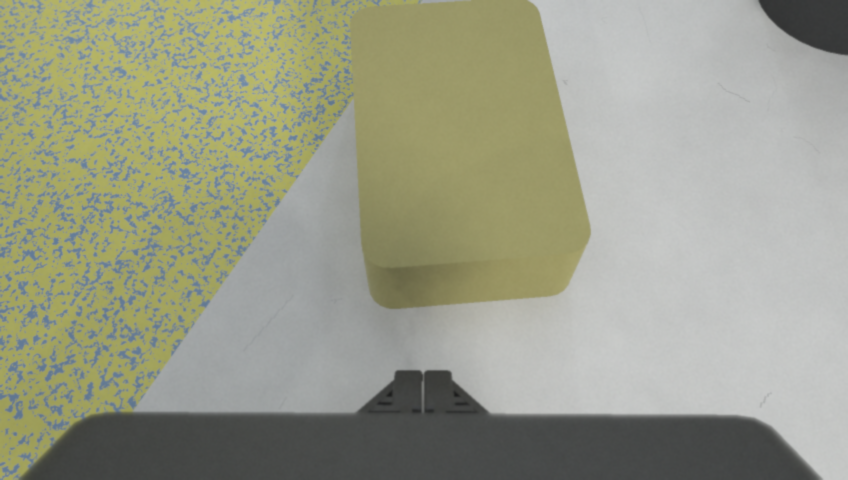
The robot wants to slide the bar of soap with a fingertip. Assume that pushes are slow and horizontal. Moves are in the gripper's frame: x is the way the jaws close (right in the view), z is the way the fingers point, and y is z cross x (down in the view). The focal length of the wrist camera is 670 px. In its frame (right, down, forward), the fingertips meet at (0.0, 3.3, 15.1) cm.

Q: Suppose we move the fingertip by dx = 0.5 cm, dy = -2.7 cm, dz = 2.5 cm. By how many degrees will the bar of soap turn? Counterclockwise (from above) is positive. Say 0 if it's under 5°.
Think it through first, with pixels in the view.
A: The push goes from (423, 386) to (444, 241).
In the view, it goes mostly up.
The center of mass is at (457, 145).
The push's line passes through the center of mass.
Pushing up, through the center of mass, slides it with almost no turn.
Answer: 0

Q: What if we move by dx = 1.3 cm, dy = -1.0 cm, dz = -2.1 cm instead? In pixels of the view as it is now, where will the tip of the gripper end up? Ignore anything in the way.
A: (490, 391)

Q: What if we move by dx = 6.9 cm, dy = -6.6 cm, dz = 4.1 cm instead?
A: (689, 82)

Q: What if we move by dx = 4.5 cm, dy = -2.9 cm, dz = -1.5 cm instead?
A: (653, 285)

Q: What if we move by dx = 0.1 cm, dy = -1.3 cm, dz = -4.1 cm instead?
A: (426, 430)
